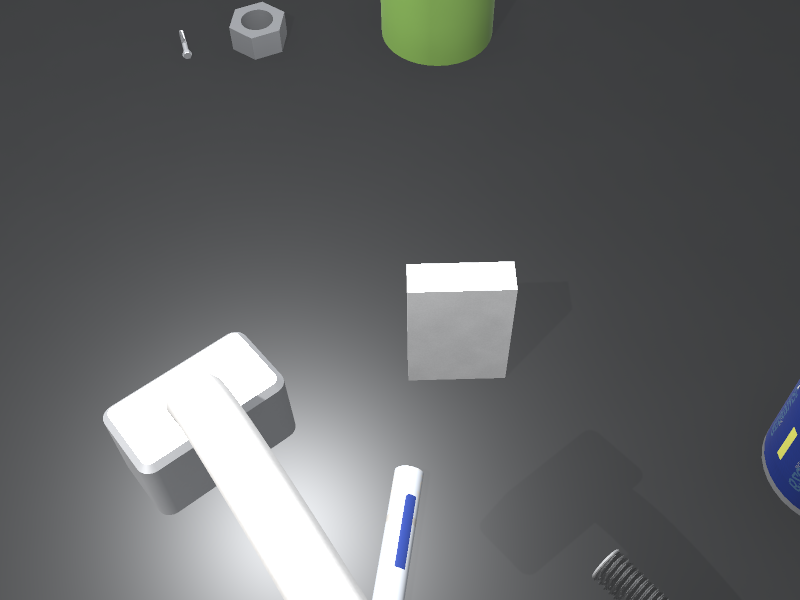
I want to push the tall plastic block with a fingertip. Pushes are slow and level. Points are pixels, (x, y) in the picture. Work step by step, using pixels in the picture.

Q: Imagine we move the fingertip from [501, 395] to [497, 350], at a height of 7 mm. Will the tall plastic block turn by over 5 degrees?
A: Center of mass: [458, 324]
Looking along the push, its line passes 24 mm right of the center of mass.
Pushing on the right turns it counterclockwise.
Answer: Yes
